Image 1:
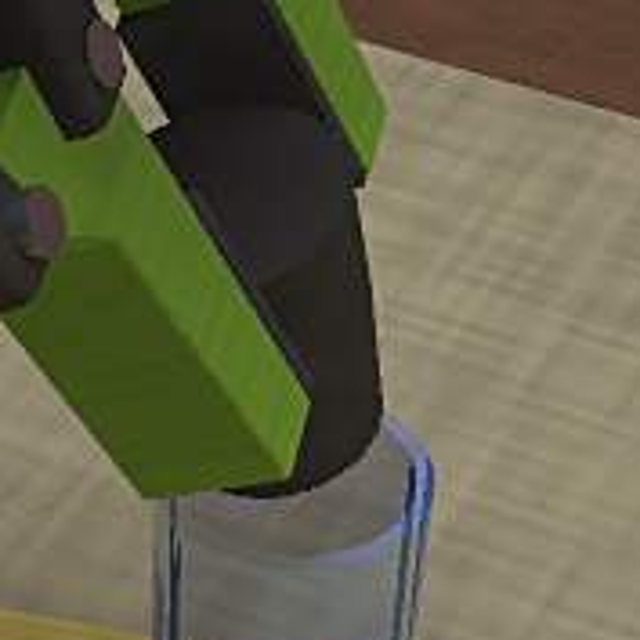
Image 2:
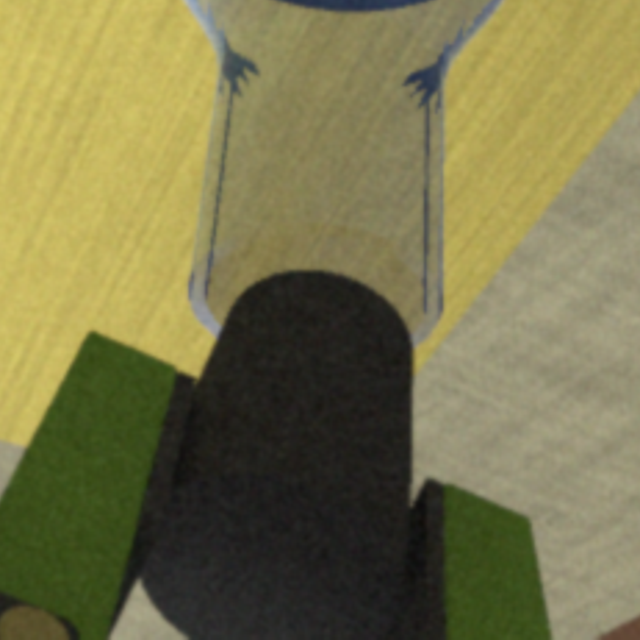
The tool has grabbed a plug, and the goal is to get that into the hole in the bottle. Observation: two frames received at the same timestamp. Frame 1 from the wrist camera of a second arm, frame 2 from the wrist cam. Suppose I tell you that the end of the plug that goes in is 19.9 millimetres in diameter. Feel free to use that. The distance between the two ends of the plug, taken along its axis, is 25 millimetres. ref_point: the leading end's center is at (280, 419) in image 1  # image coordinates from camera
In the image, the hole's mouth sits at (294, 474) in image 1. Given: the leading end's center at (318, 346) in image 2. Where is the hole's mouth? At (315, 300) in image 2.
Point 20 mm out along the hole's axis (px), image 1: (306, 281)
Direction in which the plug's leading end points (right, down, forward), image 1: [0.26, 0.57, 0.78]
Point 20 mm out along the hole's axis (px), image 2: (300, 507)
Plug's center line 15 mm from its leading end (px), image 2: (289, 475)
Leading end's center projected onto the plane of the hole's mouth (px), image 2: (321, 292)
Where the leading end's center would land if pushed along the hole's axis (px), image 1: (277, 470)

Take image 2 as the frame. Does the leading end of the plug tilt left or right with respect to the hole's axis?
Right

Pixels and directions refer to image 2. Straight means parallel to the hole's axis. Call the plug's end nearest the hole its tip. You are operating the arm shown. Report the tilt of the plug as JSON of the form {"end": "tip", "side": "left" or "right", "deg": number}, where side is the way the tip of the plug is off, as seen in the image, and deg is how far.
{"end": "tip", "side": "right", "deg": 6}

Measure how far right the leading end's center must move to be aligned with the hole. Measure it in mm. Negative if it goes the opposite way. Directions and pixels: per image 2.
-0.5

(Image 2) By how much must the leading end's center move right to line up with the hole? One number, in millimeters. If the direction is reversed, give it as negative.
-0.5

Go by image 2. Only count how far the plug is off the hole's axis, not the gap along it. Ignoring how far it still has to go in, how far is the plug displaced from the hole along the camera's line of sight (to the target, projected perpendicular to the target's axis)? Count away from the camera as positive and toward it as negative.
-1.4 mm

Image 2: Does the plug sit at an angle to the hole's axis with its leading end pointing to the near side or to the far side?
Far side

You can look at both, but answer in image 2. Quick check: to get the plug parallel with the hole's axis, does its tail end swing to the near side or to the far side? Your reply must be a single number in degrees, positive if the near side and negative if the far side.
-15
